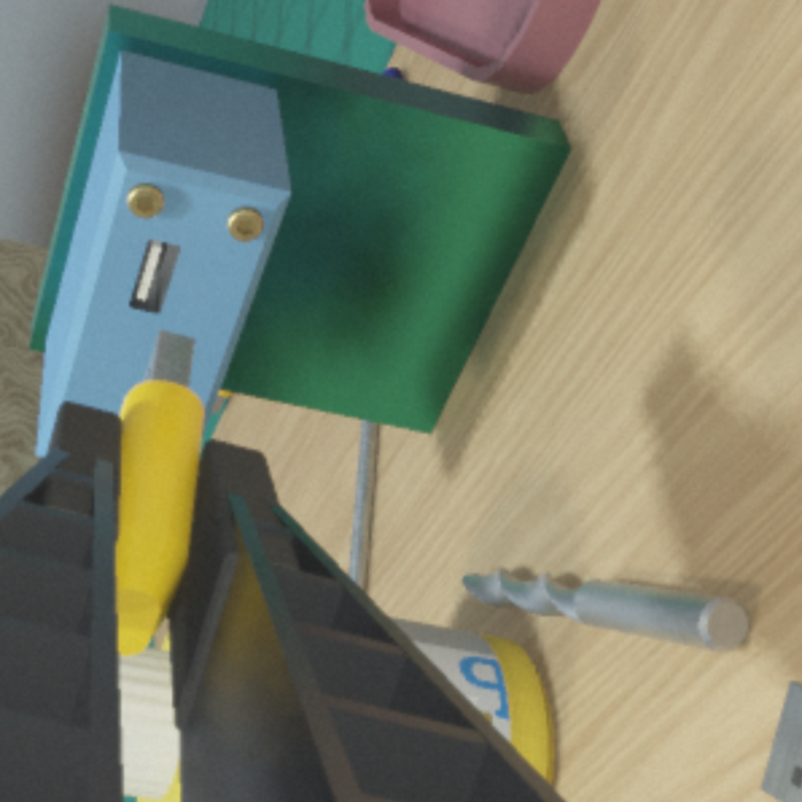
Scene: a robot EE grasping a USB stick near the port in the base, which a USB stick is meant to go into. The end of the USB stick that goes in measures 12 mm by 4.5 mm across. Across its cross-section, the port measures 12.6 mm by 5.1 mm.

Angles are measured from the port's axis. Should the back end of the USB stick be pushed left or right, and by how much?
Right, 6°
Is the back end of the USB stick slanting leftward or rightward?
It slants leftward.
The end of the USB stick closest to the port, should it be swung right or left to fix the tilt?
It should be swung left.
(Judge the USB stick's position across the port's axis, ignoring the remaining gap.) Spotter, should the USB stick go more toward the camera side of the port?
No
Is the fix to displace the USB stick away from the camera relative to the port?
Yes
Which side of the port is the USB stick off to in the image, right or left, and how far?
Right, 1.3 mm
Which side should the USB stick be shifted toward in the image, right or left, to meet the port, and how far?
Left, 1.3 mm
